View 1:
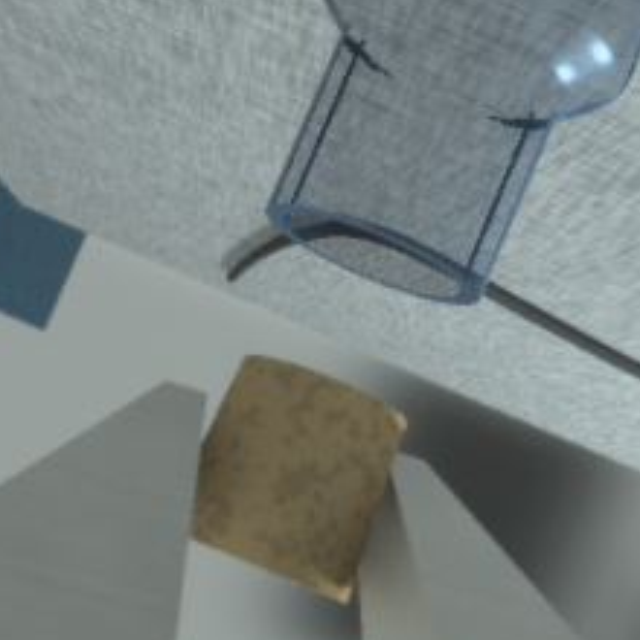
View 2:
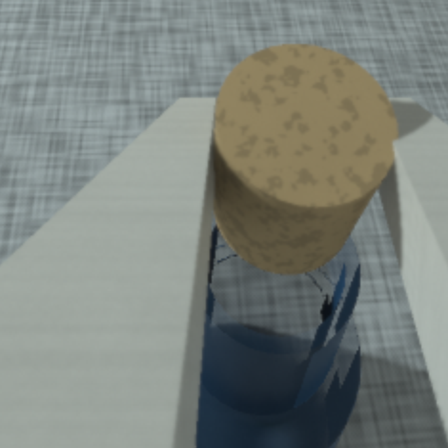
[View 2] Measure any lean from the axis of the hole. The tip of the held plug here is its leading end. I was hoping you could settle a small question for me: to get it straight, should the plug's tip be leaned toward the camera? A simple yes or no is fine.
Yes

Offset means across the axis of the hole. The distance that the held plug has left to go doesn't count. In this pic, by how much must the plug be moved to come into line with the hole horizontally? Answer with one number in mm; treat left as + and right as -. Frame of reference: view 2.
-1 mm

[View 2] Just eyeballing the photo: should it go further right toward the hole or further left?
It should go further right.

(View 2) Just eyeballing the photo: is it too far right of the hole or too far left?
It's too far left.

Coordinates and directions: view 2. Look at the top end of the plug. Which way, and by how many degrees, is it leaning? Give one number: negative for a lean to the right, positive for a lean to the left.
-2°
